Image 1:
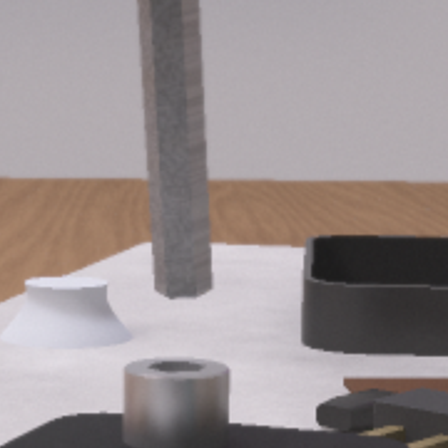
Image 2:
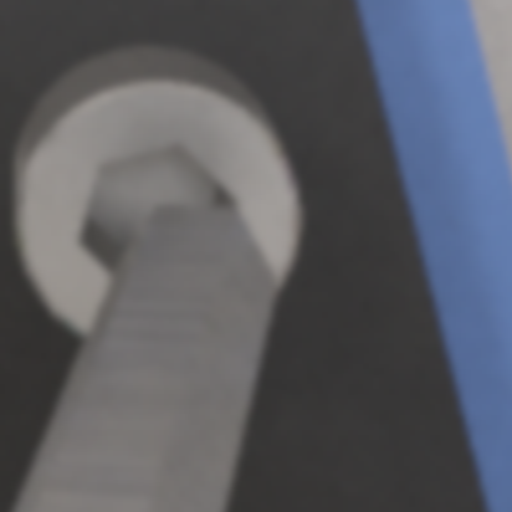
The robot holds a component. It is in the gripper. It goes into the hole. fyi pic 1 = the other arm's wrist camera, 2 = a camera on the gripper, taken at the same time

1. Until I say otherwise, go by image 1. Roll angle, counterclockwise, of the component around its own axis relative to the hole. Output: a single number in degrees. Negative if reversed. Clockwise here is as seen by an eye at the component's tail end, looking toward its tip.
-16
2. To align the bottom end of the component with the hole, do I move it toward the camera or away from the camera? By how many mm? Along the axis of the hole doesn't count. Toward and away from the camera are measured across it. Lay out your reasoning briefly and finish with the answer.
Image 1: tip at (183, 292), hole at (176, 366)
Image 2: tip at (196, 272), hole at (157, 221)
Let g be the gap along the axis, d the offset away from image 1's camera, and s the offset to the right in image 1
s ≈ 1.0 mm
In image 1 it looks 12.3 mm out along the axis: 0.98 g + 0.19 d = 12.3
In image 2 it looks 1.6 mm across the axis (right is positive): 0.93 d + 0.36 s = 1.6
Solving: g = 12.3 mm, d = 1.3 mm
Final answer: Toward, 1.3 mm
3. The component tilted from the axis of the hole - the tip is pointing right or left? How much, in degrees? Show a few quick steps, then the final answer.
Tip at (183, 292)
30 mm back along its center line: (174, 112)
If it were straight, that would be at (186, 109)
The difference has a component of 11.8 px left
At about 6.24 px/mm, that's 11.8 / 6.24 = 1.9 mm
Its tail end leans asin(1.9 / 30) = 4° that way, so its tip points right
Final answer: Right, 4 degrees
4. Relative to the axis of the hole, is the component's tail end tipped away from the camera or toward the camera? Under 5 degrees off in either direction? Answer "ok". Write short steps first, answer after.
If it were straight, the component would be seen about 82° from end-on
It's seen about 74° from end-on
Its tail end leans 82 - 74 = 8° toward the camera, so its tip points away from the camera
Final answer: Toward
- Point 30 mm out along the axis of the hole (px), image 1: (178, 186)
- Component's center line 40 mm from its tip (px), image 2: (123, 499)
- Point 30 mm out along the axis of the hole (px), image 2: (187, 351)
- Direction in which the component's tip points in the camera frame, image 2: [0.20, -0.19, 0.96]
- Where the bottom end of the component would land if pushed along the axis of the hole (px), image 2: (183, 223)
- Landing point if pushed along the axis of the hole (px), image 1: (182, 365)
